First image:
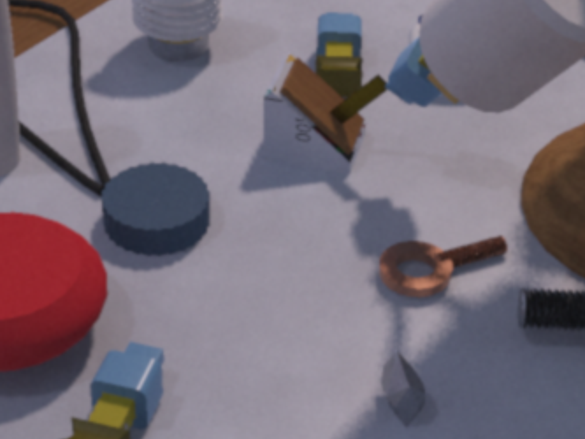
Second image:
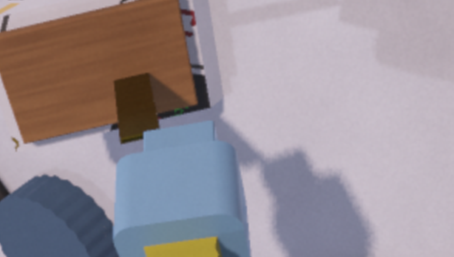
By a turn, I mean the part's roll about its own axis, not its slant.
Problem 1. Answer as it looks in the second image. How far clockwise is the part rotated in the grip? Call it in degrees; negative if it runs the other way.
-10.1
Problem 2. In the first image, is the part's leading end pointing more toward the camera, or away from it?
Away
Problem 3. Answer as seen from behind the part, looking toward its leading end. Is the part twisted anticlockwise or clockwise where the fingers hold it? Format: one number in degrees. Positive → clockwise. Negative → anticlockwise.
-10.1
